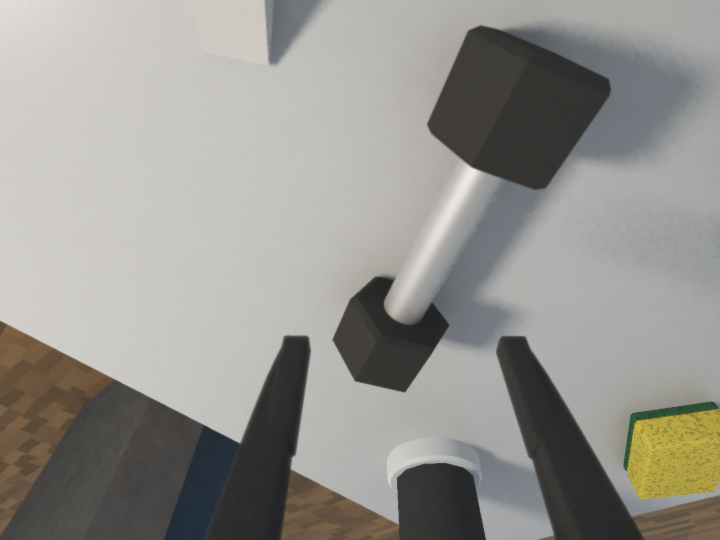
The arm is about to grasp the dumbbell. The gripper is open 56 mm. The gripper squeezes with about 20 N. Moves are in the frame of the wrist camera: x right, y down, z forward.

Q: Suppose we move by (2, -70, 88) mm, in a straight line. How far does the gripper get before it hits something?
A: About 79 mm
